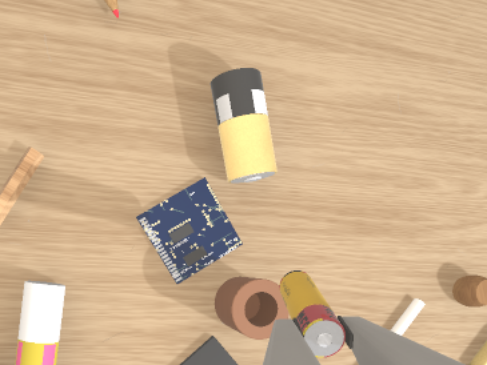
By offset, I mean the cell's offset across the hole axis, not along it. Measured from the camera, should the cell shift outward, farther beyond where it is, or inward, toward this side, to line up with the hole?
Inward
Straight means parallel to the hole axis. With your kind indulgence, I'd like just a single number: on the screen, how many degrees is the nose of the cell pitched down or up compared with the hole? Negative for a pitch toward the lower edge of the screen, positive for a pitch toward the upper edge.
+19.2°
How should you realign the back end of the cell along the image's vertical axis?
Tilt it up
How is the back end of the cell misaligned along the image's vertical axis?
Tilted down
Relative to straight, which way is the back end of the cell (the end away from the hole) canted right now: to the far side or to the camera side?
Camera side
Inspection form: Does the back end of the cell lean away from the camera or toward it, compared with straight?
The back end leans 8.7° toward the camera.
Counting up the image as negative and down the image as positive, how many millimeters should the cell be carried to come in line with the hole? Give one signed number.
+13.6 mm
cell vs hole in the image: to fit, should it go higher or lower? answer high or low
low
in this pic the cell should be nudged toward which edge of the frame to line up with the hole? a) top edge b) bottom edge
b
